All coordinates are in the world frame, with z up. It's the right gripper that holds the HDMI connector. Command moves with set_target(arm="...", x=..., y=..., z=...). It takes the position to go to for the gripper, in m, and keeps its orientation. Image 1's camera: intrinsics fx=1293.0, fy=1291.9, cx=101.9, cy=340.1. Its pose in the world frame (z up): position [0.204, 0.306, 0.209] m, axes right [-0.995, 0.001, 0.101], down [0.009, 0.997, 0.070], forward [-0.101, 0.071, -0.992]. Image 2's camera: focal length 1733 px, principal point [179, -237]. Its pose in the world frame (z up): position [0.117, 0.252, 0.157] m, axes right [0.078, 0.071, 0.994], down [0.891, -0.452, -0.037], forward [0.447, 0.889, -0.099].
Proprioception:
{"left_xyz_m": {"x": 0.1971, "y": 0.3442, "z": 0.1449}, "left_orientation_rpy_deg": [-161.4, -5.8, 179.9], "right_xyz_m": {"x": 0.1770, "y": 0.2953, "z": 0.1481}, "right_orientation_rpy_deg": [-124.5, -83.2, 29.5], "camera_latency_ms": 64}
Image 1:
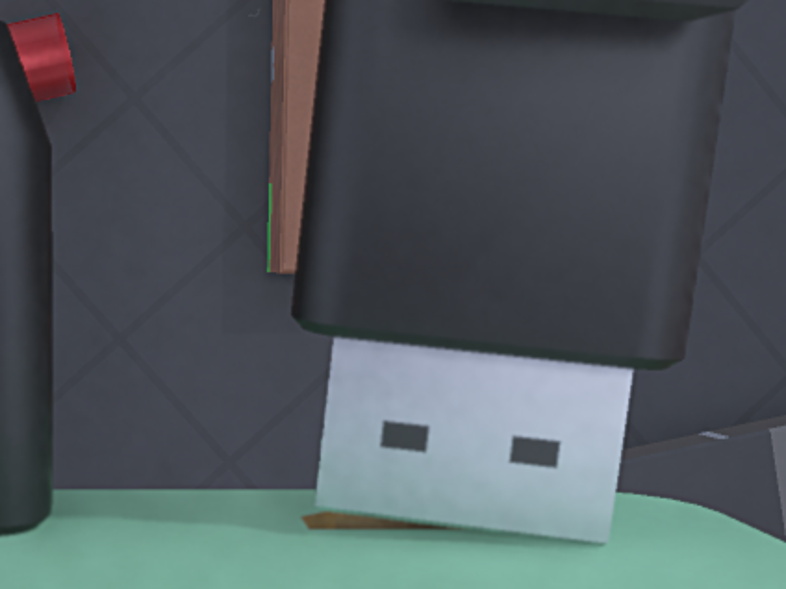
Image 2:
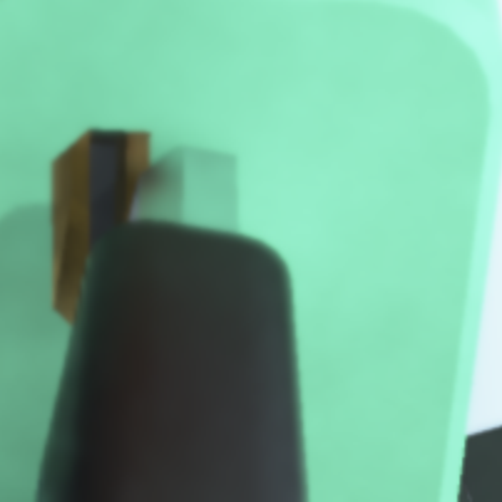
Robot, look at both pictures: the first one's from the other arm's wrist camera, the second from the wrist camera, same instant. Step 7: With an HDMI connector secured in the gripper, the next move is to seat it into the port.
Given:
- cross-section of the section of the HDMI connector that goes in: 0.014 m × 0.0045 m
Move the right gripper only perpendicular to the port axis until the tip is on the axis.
set_target(arm="right", x=0.1766, y=0.2953, z=0.1447)
